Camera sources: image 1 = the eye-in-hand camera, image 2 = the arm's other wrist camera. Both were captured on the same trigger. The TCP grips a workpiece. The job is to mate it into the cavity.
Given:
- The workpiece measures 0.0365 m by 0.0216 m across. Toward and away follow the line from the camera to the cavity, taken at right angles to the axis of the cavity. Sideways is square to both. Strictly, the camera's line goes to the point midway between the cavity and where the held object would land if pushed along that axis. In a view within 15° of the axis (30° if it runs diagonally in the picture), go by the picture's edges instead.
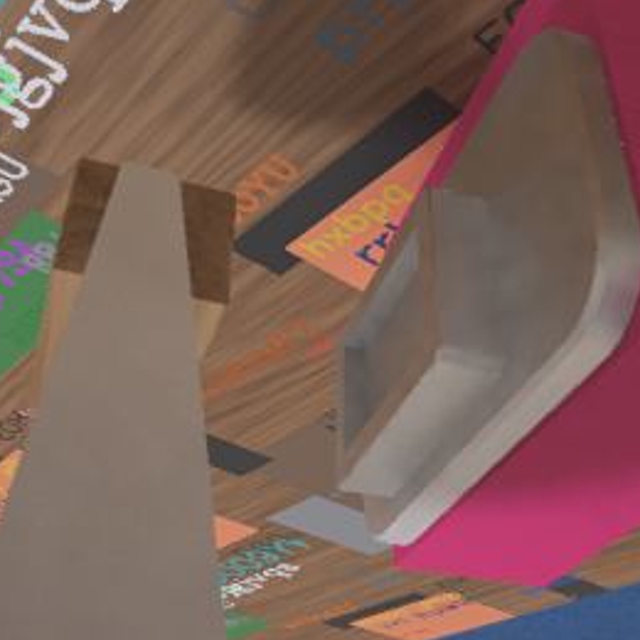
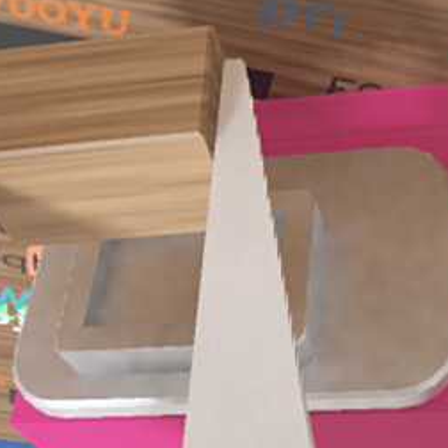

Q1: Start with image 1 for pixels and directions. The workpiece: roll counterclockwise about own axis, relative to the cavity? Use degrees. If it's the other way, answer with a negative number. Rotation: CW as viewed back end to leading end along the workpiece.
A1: 3

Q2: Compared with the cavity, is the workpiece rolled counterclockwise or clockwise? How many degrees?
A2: counterclockwise, 3°

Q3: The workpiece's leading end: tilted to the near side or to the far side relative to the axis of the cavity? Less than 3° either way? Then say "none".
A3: none

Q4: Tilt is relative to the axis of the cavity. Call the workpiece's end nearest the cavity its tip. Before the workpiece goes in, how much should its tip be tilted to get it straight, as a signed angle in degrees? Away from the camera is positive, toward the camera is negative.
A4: -2°

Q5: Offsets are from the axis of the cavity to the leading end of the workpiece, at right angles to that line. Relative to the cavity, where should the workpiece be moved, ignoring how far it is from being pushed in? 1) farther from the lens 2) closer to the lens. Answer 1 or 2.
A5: 1
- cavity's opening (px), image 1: (378, 345)
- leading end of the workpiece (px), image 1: (205, 319)
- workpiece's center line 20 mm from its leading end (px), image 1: (79, 293)
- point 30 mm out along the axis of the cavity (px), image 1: (202, 313)
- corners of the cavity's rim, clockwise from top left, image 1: (416, 224), (423, 344), (343, 455), (344, 346)
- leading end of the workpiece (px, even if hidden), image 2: (135, 184)
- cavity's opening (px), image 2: (187, 267)
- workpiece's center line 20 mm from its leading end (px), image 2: (95, 107)
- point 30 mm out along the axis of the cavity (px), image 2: (133, 176)
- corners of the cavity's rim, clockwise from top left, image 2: (105, 223), (286, 210), (278, 317), (82, 326)
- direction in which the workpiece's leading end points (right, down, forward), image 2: [0.16, 0.62, 0.76]
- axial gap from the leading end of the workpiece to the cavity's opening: 29.6 mm
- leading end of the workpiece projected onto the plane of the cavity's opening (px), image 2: (189, 273)
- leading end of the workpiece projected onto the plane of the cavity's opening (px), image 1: (379, 350)

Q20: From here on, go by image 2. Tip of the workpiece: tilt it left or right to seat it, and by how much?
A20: Right by 2°
